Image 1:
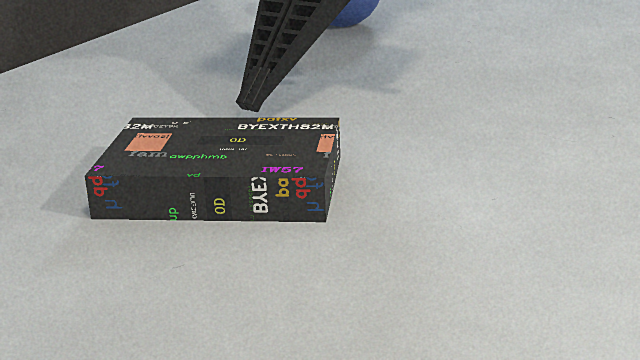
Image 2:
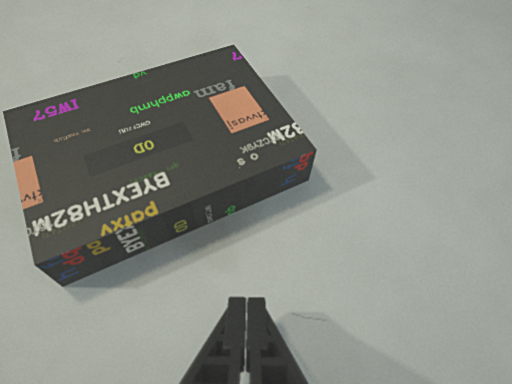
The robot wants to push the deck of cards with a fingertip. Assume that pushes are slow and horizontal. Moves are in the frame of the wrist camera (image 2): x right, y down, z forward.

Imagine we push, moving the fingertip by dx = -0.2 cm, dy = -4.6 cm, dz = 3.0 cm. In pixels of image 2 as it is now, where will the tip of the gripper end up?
[244, 161]

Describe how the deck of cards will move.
It slides, and turns counterclockwise by about 15° (seen from above).

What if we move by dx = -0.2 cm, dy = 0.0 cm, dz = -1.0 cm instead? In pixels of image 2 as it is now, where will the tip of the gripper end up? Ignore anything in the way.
[239, 319]

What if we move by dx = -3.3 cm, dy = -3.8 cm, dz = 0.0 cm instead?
[137, 179]
